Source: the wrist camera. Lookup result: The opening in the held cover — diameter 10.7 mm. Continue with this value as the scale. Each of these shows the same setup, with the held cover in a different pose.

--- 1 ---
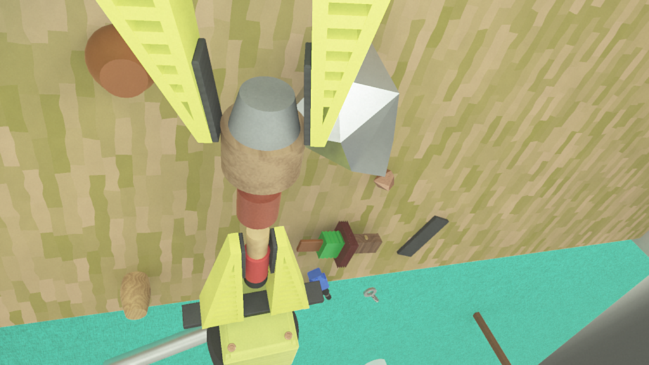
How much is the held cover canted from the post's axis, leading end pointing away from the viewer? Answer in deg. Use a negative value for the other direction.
-7
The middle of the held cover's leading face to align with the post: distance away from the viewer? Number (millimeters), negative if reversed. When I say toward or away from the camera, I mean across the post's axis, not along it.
+2.5
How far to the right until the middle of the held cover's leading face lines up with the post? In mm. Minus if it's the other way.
+0.5
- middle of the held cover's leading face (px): x=257, y=212
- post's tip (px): x=257, y=230
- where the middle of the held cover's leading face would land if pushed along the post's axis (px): x=256, y=235

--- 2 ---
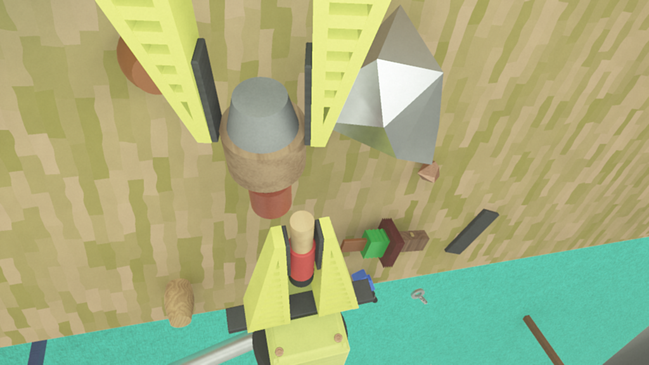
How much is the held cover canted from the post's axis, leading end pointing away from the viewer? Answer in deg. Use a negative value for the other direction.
+1
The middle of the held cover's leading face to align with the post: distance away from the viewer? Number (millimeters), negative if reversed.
-7.3
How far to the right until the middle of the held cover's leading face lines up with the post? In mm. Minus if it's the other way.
+12.0
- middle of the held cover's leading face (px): x=271, y=201
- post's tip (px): x=302, y=221
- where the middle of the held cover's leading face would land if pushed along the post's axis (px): x=271, y=207

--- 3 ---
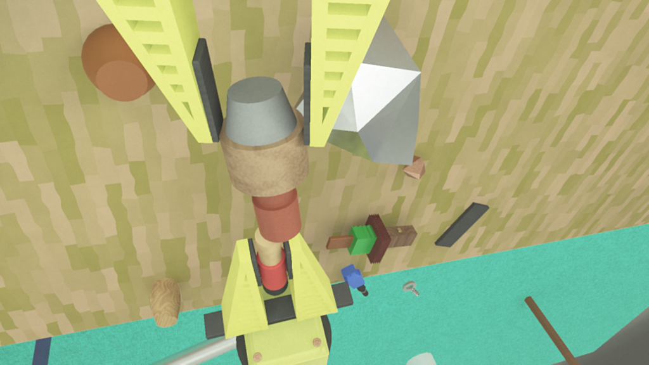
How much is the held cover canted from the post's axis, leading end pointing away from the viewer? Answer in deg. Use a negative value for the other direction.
-17
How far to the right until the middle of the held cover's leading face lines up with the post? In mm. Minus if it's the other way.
-5.5
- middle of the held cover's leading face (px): x=280, y=226
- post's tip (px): x=267, y=234
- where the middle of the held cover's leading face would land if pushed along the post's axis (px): x=281, y=233

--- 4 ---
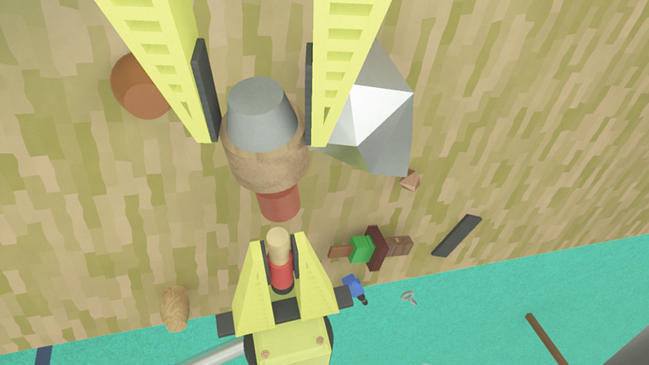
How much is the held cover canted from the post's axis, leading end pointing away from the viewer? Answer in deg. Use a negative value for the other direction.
-1
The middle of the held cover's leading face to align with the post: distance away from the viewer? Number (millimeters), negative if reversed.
-0.5
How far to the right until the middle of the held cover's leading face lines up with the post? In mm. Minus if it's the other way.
-2.4
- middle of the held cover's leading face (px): x=280, y=205
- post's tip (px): x=277, y=236
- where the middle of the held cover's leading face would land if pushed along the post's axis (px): x=282, y=235

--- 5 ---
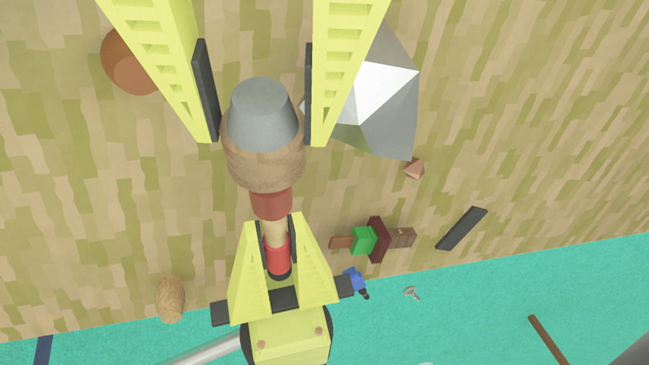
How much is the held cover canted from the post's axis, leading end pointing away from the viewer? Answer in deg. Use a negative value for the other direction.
0
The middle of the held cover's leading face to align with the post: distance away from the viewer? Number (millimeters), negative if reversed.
0.0
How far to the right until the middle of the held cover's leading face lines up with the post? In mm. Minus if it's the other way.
0.0
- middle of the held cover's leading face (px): x=272, y=203
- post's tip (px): x=273, y=215
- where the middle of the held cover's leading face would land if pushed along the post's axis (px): x=273, y=215

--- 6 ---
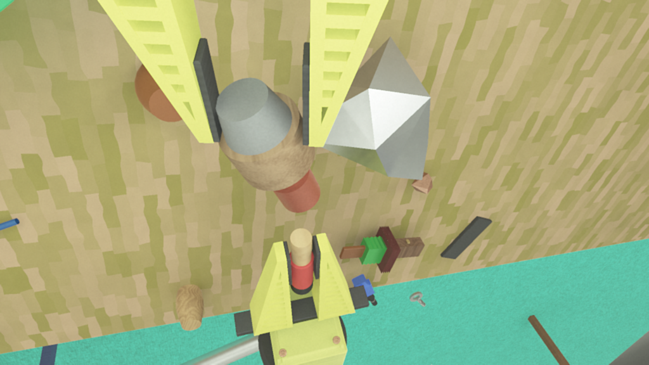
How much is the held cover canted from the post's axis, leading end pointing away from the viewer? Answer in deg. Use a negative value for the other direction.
+4
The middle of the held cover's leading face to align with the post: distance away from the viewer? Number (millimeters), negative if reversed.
-3.0
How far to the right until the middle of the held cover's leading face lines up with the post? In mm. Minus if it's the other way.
-0.2
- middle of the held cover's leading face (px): x=301, y=194
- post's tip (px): x=301, y=237
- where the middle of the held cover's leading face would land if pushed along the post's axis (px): x=301, y=232

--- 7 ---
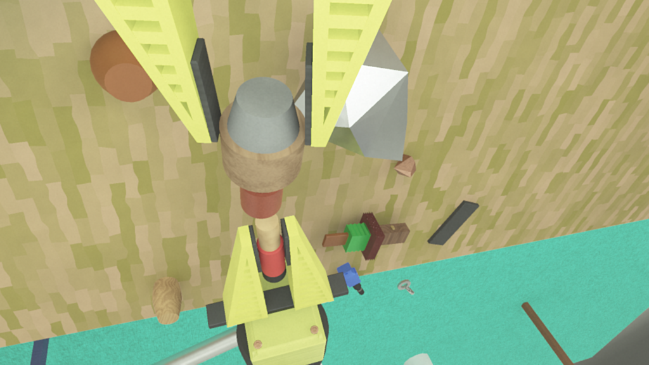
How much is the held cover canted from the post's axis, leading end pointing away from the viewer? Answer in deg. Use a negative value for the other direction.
+2
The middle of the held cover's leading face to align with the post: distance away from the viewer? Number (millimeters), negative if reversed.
-1.6
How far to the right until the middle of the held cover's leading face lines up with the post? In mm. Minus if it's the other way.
+1.0
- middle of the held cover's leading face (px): x=261, y=201
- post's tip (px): x=266, y=220
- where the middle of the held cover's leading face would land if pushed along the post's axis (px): x=263, y=217

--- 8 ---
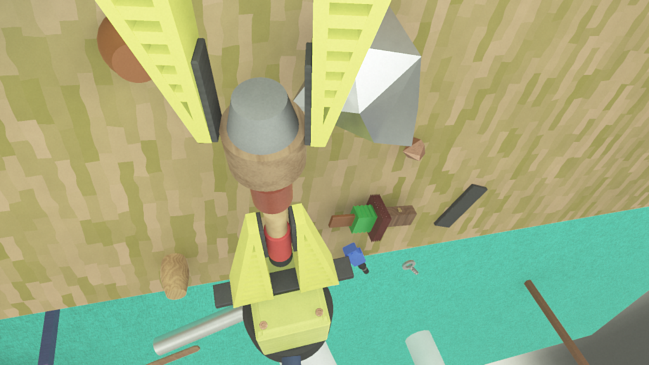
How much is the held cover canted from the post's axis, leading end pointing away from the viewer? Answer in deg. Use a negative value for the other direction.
0
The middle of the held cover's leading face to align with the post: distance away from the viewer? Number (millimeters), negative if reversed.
-0.3
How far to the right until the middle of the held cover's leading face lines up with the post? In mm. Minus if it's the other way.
-0.1
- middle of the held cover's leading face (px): x=272, y=196
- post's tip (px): x=274, y=208
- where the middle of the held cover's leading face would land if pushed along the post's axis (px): x=274, y=208
